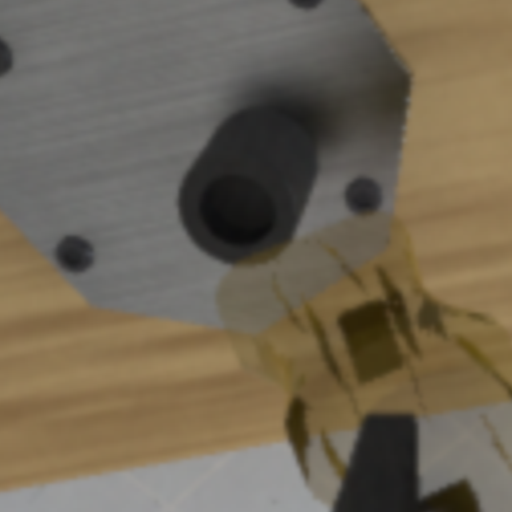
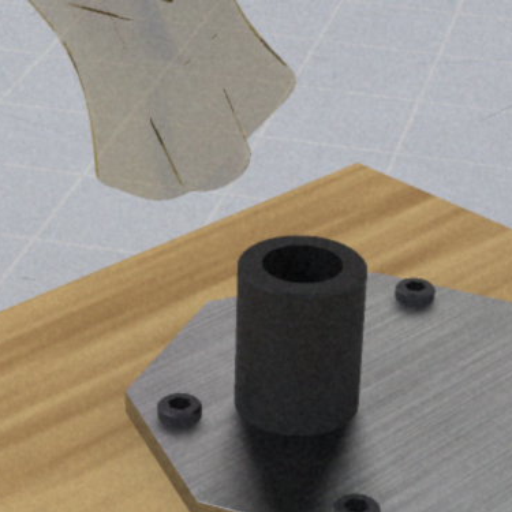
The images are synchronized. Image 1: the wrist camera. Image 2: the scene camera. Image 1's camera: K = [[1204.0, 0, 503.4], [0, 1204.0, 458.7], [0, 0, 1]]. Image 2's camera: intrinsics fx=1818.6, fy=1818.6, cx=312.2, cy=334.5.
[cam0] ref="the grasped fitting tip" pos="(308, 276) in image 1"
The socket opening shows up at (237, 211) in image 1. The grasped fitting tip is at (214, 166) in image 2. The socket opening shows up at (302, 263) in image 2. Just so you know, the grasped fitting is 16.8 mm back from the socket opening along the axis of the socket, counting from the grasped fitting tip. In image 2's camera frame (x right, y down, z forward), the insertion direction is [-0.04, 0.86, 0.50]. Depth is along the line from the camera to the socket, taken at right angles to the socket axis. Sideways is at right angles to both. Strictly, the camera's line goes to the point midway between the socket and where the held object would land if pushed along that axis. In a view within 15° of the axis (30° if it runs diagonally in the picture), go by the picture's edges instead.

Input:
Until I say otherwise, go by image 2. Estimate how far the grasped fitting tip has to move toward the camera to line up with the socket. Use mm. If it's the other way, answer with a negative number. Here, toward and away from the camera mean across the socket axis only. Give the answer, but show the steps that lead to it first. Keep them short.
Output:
Image 2: tip at (214, 166), socket at (302, 263)
Image 1: tip at (308, 276), socket at (237, 211)
Let g be the gap along the axis, d the offset away from image 2's camera, and s the offset to the right in image 2
s ≈ -12.5 mm
In image 2 it looks 12.5 mm out along the axis: 0.88 g + 0.47 d + 0.01 s = 12.5
In image 1 it looks 3.2 mm out along the axis: 0.4 g + 0.91 d - 0.04 s = 3.2
Solving: g = 16.7 mm, d = -4.4 mm
Answer: -4.4

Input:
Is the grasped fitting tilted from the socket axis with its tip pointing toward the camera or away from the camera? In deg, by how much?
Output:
Away, 14°

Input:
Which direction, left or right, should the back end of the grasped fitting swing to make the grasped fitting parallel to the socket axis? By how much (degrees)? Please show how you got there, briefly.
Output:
Tip at (214, 166)
20 mm back along its center line: (161, 48)
If it were straight, that would be at (217, 25)
The difference has a component of 53.7 px left
At about 7.82 px/mm, that's 53.7 / 7.82 = 6.9 mm
Its back end leans asin(6.9 / 20) = 20° that way, so its tip points right
Answer: Right, 20°

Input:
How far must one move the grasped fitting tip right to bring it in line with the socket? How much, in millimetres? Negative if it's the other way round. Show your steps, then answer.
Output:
Tip at (214, 166), socket at (302, 263)
Gap along the axis ≈ 16.8 mm
Pushed straight in, it lands at (213, 276)
Its miss has a component of 89.0 px left
Scale that way ≈ 7.13 px/mm
Offset = 89.0 / 7.13 = 12.5 mm
Answer: 12.5
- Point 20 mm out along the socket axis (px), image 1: (210, 263)
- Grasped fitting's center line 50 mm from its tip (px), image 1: (436, 448)
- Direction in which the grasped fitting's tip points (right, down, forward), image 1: [-0.41, -0.50, 0.77]
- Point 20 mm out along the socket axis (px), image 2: (308, 133)
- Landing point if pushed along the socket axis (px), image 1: (323, 232)
